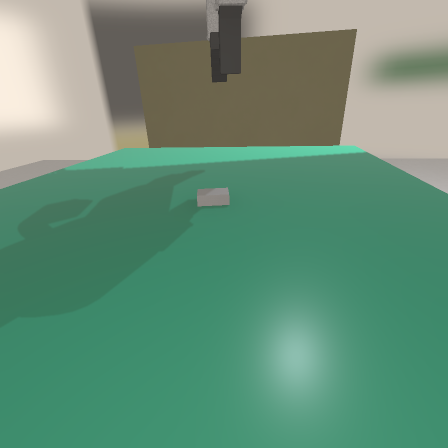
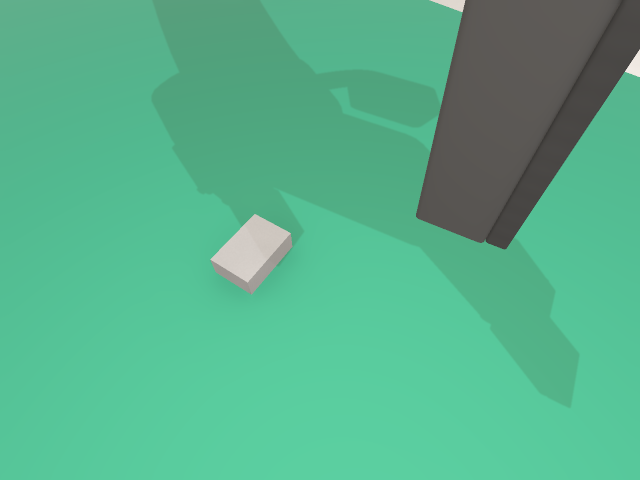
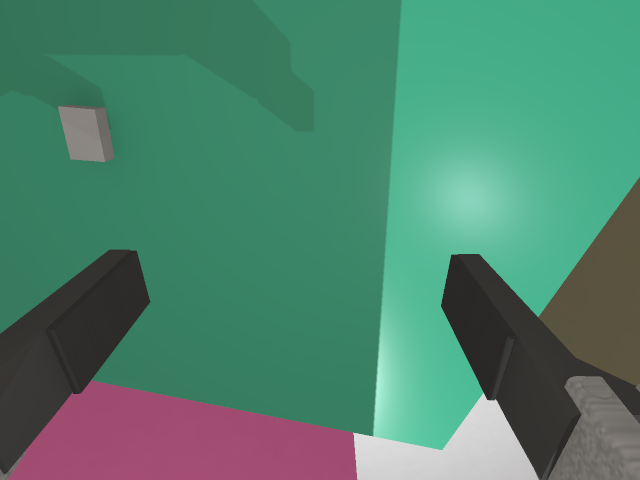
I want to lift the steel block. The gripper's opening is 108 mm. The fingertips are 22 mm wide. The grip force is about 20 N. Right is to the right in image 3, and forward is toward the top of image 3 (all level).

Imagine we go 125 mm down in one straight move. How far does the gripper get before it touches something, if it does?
About 119 mm
